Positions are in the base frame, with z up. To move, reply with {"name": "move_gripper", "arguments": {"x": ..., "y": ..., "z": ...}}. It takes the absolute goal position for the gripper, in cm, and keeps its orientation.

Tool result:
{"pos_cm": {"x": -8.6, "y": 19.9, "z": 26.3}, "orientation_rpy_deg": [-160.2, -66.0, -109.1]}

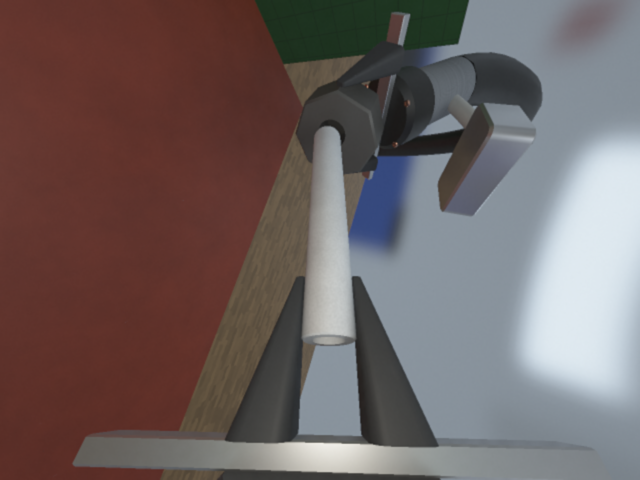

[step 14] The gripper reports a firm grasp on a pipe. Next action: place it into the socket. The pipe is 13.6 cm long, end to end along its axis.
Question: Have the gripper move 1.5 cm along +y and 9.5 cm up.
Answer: {"name": "move_gripper", "arguments": {"x": -8.6, "y": 21.4, "z": 35.8}}
